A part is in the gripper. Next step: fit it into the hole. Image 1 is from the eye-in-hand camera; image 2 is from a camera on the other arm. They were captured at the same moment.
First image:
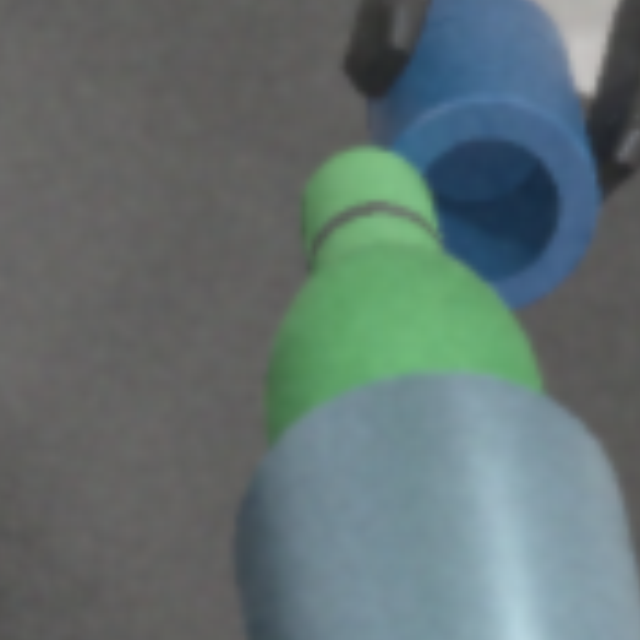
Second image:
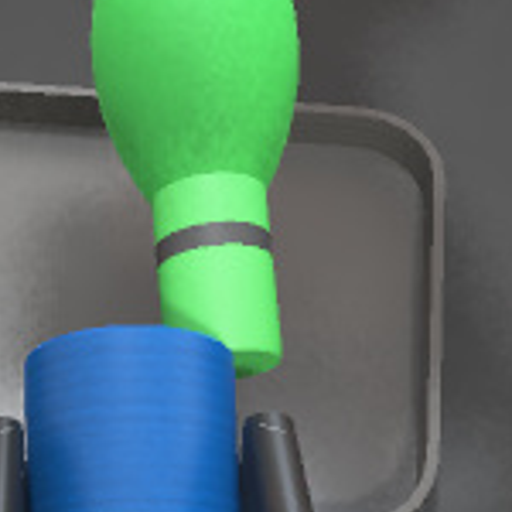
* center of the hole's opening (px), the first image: (485, 212)
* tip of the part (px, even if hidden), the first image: (365, 211)
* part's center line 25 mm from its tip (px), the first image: (396, 376)
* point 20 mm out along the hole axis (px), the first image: (502, 340)
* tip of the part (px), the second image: (224, 366)
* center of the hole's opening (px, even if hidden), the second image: (128, 359)
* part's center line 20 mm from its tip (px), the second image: (203, 153)
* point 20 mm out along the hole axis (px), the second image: (123, 141)
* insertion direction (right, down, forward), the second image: [0.02, 0.98, -0.18]
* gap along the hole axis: 0.5 mm
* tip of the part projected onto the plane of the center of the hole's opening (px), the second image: (224, 371)
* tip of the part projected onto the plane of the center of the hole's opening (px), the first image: (365, 208)
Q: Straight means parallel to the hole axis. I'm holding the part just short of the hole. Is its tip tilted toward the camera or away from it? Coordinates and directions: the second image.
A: Away from the camera.
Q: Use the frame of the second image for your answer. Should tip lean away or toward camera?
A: toward
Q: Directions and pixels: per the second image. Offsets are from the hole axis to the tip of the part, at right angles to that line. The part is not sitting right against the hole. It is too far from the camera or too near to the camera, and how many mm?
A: Too far from the camera, by 4.6 mm.
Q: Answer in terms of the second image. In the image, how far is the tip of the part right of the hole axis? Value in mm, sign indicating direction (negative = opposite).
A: 8.2
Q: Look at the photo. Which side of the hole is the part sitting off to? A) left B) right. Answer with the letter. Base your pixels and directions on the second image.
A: B
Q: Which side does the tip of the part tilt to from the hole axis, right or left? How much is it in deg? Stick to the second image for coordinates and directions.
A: 3.3 degrees right
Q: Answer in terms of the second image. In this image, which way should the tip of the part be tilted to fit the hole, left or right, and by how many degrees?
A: Left, 3.3 degrees
